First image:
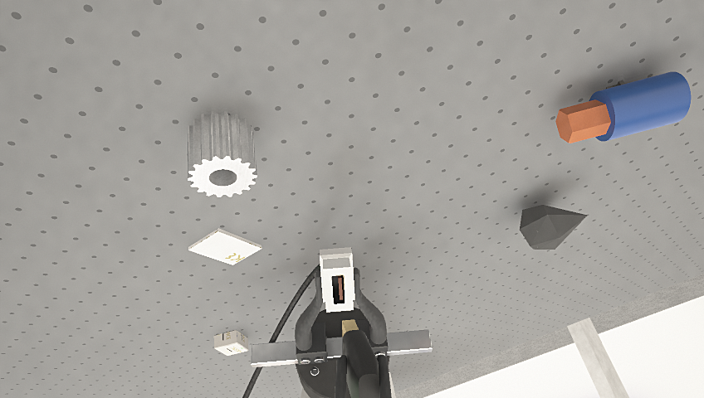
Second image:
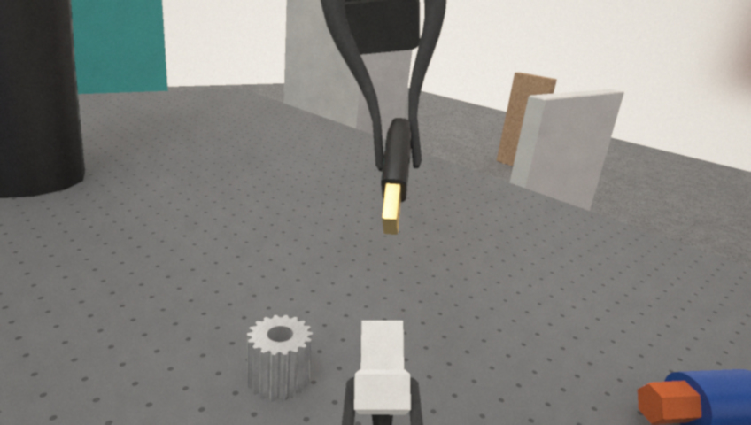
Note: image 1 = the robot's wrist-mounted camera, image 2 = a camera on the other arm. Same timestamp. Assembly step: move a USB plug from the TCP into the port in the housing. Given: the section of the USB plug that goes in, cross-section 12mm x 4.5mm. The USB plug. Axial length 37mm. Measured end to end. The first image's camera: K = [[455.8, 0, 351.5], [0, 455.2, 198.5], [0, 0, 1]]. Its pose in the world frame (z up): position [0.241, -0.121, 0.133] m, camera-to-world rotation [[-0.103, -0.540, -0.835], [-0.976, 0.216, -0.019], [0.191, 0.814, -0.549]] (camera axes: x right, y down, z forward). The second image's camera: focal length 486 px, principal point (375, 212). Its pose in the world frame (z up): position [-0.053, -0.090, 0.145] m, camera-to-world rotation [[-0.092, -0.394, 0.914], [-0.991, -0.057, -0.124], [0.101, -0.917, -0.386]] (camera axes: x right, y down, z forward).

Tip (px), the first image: (348, 335)
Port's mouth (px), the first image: (338, 289)
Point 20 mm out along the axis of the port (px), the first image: (340, 310)
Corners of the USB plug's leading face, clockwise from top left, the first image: (341, 320), (354, 319), (355, 351), (342, 352)
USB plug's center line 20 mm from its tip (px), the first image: (358, 363)
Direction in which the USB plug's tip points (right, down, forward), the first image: [-0.16, -0.14, 0.98]
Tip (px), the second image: (389, 227)
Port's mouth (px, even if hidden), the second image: (382, 326)
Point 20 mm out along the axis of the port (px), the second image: (382, 260)
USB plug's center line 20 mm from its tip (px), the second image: (396, 170)
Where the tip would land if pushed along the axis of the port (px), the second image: (390, 322)
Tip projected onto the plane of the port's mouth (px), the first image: (344, 302)
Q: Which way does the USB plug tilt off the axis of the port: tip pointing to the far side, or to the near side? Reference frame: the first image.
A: Far side
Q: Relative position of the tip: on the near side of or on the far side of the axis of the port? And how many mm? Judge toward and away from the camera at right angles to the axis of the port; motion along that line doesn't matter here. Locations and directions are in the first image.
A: 6 mm to the far side
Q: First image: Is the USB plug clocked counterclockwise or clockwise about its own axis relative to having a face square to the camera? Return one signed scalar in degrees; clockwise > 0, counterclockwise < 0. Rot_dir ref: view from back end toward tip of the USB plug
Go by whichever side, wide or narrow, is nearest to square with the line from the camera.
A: 18
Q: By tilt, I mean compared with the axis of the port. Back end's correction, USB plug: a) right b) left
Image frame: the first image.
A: b
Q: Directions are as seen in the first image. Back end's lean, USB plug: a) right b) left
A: a
